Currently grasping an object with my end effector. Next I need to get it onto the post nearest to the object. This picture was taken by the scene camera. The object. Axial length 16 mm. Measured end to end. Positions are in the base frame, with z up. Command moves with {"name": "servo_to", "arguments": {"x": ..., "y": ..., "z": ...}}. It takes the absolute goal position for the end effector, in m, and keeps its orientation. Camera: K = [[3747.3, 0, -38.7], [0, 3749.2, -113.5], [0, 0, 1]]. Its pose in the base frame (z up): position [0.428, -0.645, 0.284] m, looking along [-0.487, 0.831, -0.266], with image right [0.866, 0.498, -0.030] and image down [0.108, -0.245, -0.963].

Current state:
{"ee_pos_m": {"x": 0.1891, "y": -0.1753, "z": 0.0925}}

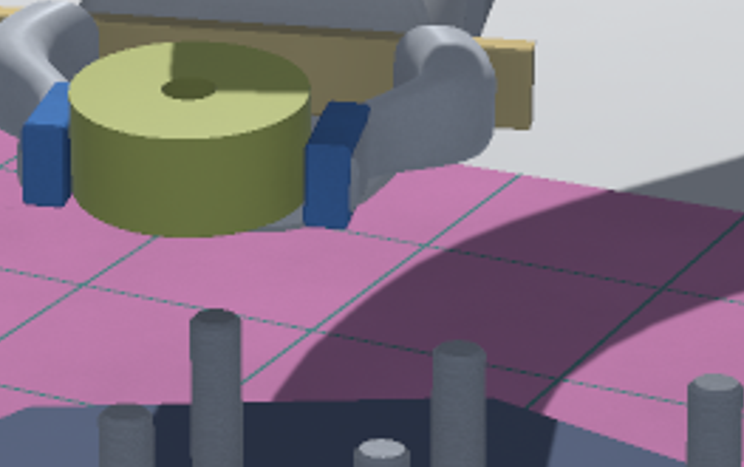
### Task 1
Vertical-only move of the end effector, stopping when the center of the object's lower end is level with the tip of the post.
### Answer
{"name": "servo_to", "arguments": {"x": 0.1891, "y": -0.1753, "z": 0.0719}}
